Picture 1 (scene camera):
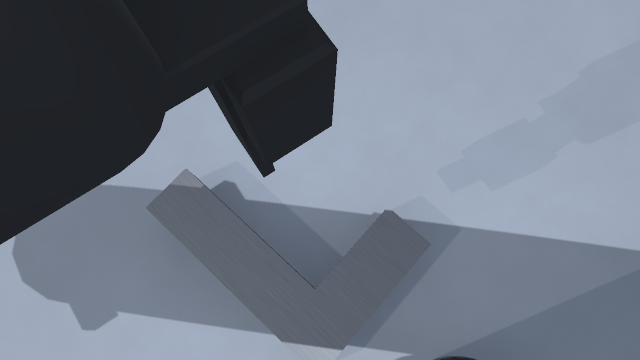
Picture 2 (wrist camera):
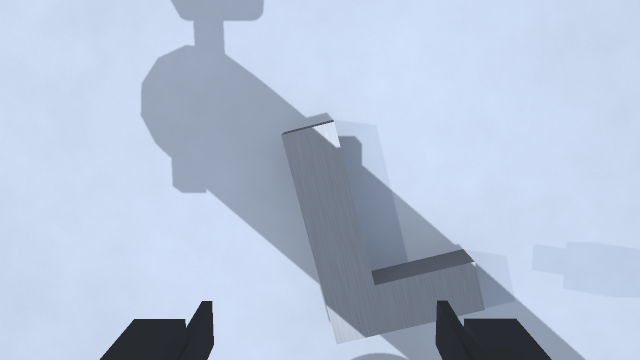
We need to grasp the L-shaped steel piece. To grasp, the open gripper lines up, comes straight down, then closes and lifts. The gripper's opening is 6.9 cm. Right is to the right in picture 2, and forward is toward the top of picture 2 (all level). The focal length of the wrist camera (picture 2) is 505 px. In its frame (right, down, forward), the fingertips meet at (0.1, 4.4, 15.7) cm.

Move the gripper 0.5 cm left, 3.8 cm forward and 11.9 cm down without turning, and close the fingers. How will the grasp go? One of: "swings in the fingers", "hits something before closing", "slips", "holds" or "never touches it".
never touches it
